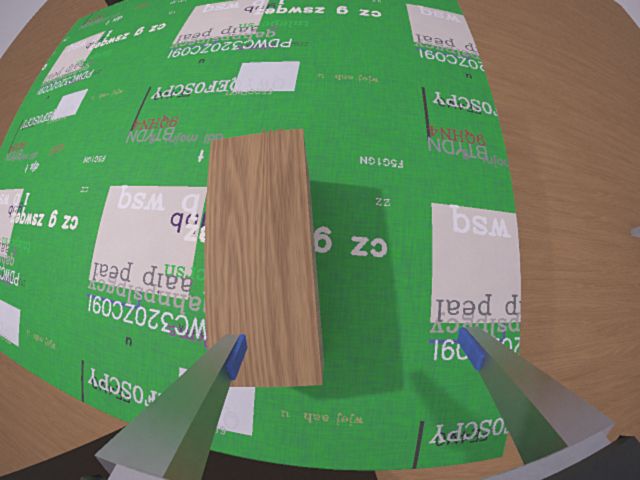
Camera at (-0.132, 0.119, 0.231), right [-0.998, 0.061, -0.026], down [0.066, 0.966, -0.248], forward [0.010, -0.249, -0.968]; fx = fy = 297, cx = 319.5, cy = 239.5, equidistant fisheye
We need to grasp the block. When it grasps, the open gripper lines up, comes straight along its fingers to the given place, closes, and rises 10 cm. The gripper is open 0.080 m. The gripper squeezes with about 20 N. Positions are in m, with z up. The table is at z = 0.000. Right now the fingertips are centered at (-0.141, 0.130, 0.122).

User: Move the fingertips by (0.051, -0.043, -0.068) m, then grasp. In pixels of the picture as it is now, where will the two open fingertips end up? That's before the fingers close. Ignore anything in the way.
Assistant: (197, 264) and (321, 264)

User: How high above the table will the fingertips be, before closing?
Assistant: 0.054 m

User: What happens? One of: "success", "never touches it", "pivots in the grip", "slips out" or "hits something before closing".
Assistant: success

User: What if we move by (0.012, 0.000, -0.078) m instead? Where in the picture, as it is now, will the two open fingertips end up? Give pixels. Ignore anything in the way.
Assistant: (261, 331) and (388, 329)

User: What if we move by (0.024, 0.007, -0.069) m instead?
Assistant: (239, 343) and (372, 343)

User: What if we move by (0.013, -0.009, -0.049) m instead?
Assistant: (247, 317) and (396, 316)

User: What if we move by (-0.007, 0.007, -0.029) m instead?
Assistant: (278, 349) and (446, 342)
